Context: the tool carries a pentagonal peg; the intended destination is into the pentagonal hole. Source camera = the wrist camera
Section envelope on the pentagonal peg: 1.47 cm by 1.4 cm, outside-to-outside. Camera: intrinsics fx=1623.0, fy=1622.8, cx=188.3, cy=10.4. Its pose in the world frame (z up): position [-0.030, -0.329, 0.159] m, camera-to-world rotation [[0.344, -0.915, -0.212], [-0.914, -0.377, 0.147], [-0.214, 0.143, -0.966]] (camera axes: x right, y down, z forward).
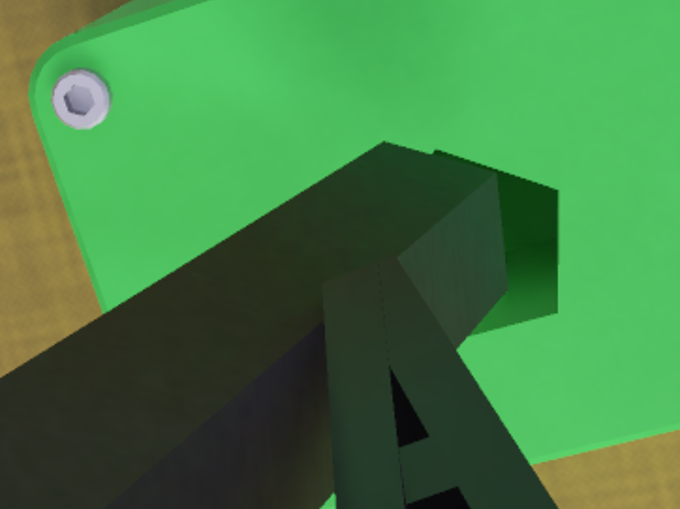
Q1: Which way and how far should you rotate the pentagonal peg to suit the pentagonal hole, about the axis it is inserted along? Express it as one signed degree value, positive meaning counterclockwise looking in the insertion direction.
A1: -6°
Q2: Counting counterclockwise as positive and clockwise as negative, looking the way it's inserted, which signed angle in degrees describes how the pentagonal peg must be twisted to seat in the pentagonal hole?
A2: -6°
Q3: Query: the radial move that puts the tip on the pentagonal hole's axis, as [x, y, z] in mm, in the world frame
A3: [-3.0, -4.5, 0.0]
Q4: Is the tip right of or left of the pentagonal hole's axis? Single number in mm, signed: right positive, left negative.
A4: -3.9
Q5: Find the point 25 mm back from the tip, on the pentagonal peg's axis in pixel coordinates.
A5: (315, 324)
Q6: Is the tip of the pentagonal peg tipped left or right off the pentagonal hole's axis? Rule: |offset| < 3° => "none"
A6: Right
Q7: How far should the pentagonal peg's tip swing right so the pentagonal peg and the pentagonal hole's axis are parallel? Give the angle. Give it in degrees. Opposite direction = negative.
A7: -12
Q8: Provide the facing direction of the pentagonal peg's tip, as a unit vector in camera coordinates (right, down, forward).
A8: [0.41, -0.11, 0.91]
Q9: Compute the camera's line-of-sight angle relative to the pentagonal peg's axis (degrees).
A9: 21
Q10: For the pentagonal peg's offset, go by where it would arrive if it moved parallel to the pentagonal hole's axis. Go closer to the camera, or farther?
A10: Farther.
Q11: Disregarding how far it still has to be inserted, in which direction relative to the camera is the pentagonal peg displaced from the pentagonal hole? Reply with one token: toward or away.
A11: toward
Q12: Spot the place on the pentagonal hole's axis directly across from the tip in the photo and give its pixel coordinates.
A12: (462, 290)
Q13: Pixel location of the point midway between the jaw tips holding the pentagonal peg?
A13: (229, 361)
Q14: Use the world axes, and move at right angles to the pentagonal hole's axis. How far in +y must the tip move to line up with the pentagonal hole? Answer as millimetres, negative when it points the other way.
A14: -4.5
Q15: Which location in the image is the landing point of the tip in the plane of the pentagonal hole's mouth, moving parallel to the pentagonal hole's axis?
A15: (433, 195)
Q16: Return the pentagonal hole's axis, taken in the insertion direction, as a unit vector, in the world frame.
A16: [0.00, 0.00, -1.00]
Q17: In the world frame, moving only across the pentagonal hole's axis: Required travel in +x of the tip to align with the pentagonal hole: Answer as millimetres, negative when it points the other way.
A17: -3.0
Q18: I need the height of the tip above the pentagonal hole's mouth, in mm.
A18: 11.3
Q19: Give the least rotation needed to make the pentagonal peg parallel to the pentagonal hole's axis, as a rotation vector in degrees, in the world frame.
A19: [11, 3, 0]
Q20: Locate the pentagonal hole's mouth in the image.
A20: (469, 248)
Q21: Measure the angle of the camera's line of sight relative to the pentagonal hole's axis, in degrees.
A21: 17
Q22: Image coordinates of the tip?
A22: (423, 232)
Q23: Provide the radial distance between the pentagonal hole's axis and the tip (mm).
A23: 5.5
